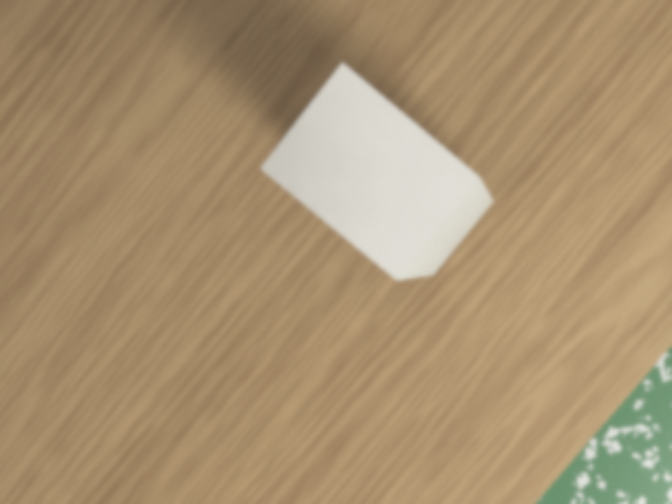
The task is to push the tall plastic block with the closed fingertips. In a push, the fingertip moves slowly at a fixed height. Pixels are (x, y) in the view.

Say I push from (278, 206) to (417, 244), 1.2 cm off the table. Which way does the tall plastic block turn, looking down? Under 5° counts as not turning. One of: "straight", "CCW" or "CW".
CCW

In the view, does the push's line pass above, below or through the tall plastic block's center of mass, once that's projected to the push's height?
Below it

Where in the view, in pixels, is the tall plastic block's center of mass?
(396, 187)

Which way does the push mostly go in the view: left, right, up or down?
right
